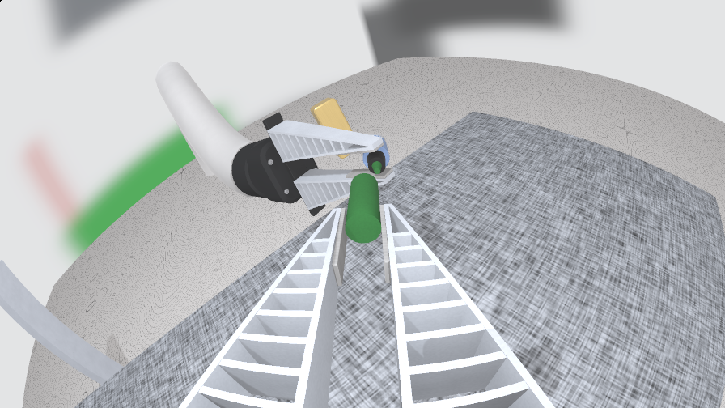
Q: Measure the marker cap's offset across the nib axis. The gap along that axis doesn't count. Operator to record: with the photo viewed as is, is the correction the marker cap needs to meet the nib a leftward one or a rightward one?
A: Rightward
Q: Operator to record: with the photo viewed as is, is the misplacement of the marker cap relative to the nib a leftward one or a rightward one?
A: Leftward
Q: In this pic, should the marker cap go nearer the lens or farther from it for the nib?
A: Nearer
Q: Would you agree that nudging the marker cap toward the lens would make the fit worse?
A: No
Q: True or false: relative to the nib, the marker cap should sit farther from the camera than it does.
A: False
